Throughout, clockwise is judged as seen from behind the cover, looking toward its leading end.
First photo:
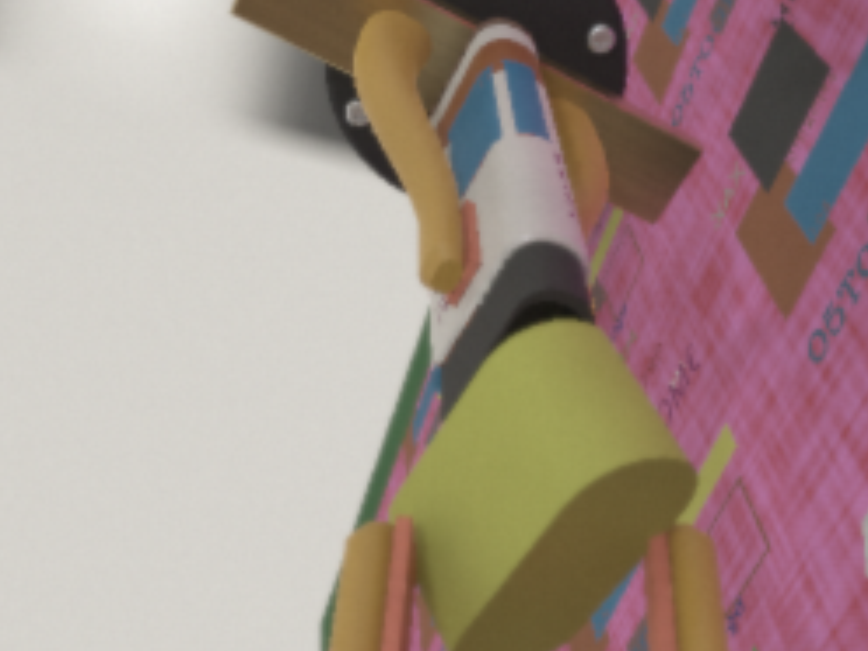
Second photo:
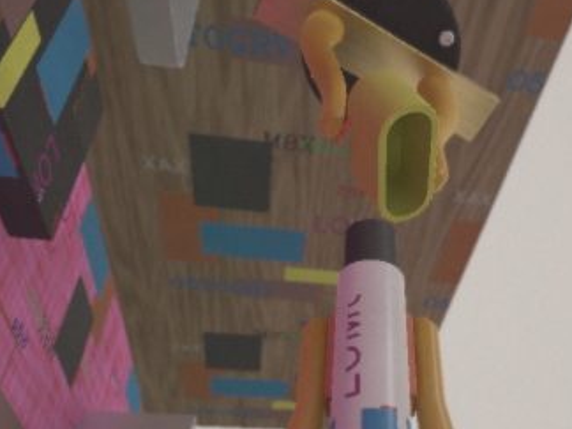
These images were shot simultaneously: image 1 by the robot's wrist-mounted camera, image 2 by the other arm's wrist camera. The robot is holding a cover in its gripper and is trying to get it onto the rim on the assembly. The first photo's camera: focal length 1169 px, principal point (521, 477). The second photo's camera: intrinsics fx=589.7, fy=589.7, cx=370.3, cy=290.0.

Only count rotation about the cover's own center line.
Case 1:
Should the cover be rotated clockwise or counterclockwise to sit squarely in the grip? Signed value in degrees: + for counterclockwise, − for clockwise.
33
